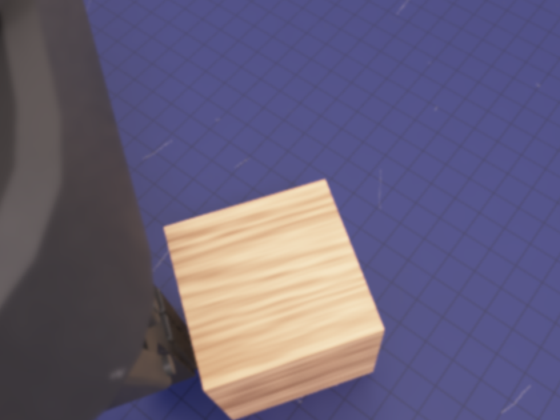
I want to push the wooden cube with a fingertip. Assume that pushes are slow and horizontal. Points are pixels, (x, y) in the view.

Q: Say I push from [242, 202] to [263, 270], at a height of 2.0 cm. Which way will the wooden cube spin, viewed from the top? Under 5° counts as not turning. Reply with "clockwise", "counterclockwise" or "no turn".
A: no turn
